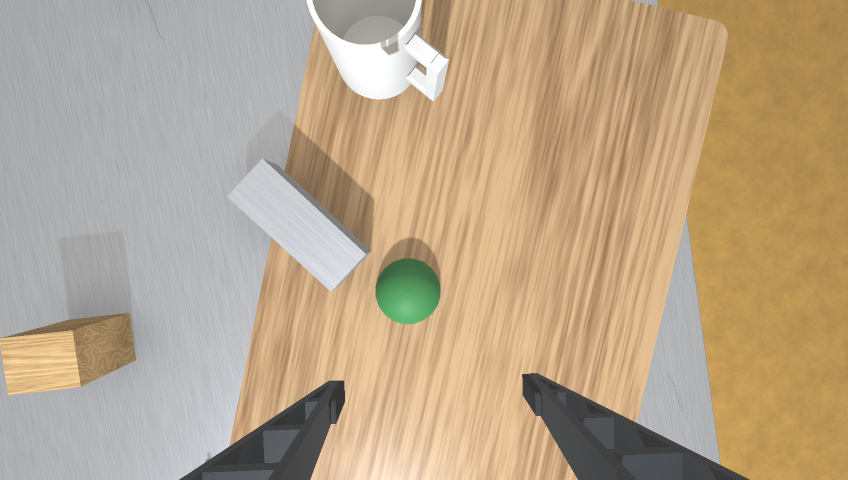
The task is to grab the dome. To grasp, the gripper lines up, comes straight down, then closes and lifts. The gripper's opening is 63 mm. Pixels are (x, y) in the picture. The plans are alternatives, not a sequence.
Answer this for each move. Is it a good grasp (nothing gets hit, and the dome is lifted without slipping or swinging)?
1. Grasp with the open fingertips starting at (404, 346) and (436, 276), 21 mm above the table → No.
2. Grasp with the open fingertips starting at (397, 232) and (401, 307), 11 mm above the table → No.
